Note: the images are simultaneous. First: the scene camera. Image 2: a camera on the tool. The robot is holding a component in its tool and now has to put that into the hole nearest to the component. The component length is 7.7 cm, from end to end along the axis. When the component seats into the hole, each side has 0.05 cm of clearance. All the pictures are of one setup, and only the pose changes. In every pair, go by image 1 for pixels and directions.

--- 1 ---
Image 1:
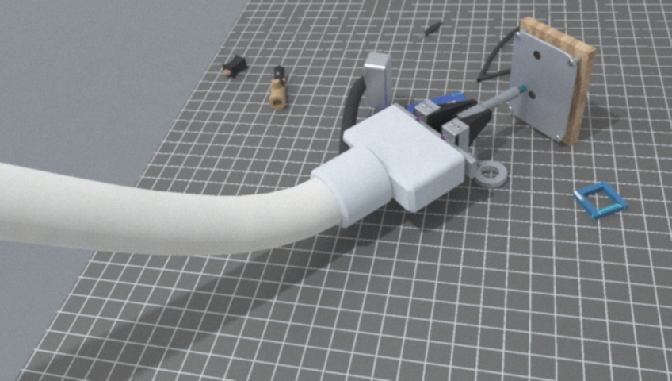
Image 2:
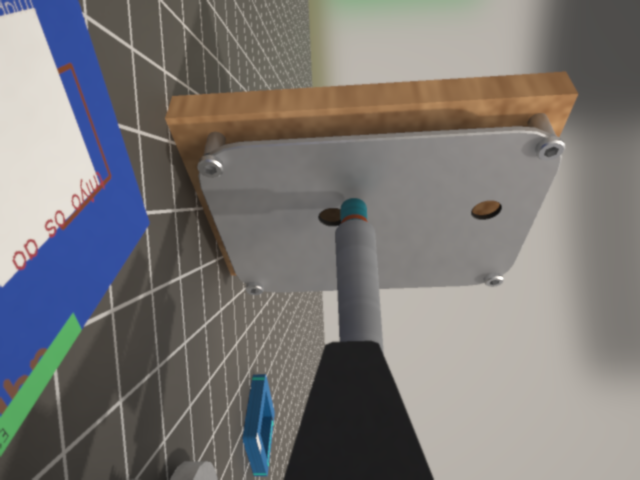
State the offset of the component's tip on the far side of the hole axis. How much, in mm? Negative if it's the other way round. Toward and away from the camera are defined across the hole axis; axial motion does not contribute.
0.3
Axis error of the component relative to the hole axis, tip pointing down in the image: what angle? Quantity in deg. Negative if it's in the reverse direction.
4

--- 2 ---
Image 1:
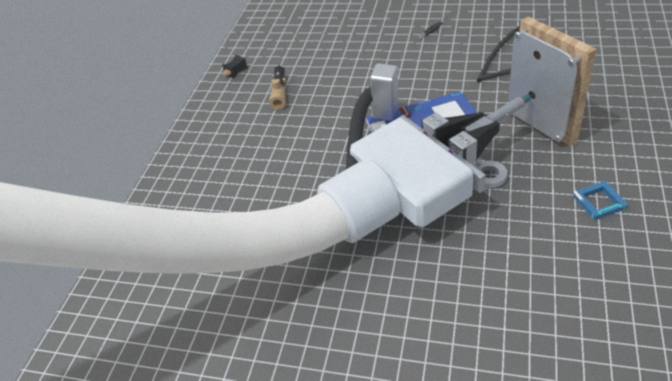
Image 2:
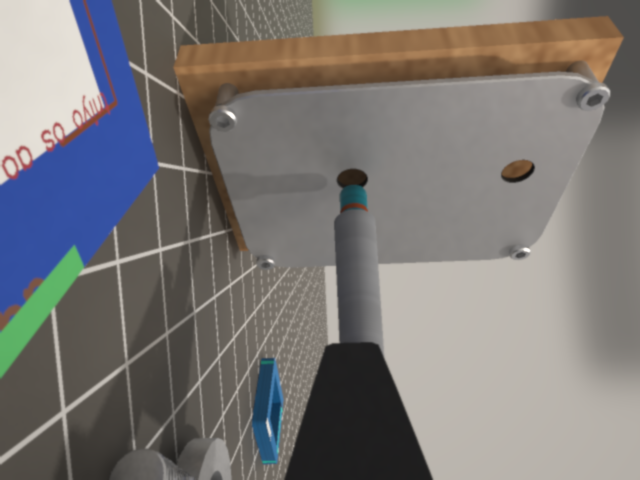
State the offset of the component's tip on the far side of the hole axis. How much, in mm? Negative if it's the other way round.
0.0
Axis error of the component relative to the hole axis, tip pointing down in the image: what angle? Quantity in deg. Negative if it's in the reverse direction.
0

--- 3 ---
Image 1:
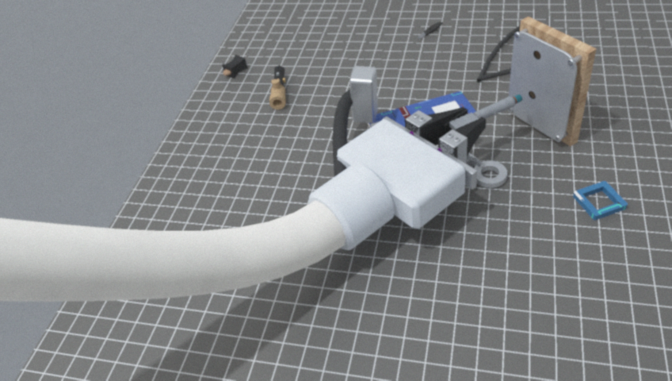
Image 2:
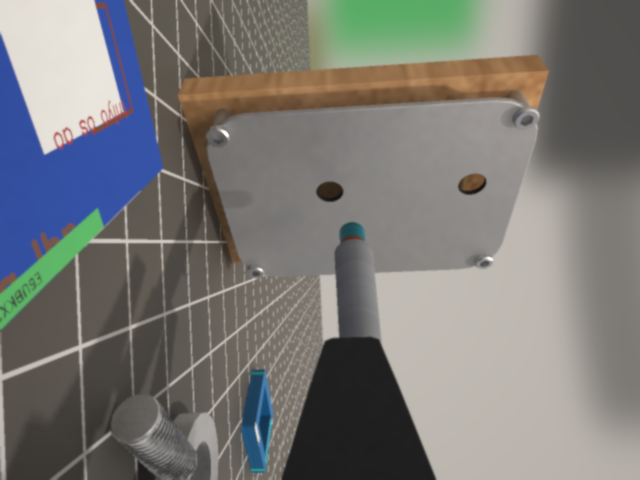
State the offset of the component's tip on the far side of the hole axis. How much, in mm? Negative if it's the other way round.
-5.3
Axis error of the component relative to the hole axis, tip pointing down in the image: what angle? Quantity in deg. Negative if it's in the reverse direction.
6

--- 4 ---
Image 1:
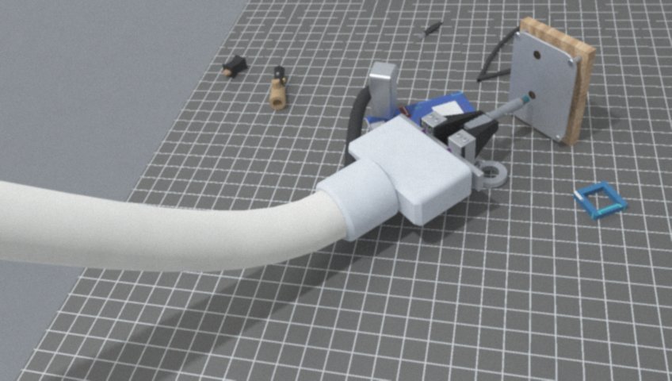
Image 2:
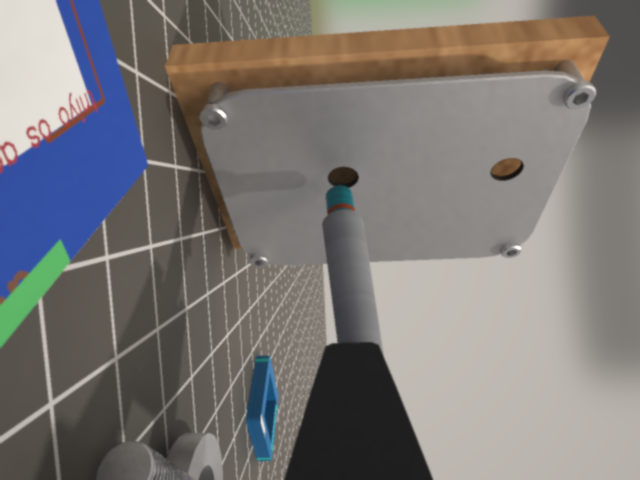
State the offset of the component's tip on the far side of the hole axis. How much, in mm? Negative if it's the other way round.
1.3
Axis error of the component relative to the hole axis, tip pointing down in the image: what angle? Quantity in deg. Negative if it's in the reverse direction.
3
